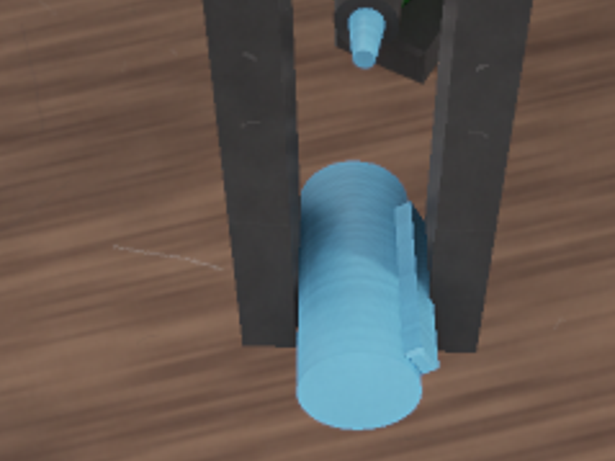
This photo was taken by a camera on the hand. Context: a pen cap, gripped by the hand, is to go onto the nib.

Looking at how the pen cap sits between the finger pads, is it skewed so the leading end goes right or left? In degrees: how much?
Left, 2°
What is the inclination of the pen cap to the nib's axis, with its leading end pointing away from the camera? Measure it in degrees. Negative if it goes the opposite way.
10
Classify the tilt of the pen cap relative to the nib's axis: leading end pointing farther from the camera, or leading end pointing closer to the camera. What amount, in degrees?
Farther, 10°
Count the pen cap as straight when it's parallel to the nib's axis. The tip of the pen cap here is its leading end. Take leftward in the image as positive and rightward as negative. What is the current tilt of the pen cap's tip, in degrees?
4°
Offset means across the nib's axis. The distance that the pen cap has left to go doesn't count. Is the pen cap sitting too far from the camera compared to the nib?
No
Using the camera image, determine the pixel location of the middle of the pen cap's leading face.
(353, 203)
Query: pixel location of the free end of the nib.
(364, 59)
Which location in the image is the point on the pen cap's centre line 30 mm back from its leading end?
(358, 364)
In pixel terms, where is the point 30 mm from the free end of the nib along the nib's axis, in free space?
(353, 212)
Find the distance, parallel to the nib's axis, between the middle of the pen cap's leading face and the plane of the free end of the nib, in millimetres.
30 mm
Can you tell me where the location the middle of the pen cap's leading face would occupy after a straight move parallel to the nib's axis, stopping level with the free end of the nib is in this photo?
(364, 51)
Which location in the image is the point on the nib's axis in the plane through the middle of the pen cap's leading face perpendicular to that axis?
(353, 210)
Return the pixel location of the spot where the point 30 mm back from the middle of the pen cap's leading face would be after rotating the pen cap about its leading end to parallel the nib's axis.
(341, 384)
